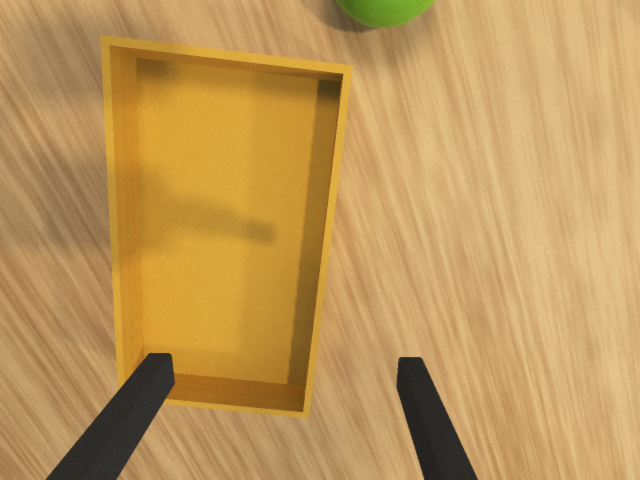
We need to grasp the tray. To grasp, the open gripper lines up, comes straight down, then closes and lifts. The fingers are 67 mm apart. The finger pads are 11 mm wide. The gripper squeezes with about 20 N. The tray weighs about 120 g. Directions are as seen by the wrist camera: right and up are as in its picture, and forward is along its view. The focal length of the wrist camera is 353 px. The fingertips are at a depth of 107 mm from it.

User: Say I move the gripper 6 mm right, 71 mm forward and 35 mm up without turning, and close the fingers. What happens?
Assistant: The fingers miss it, and close on air.

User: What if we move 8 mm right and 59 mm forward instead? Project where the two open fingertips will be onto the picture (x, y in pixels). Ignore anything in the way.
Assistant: (244, 321) and (386, 323)
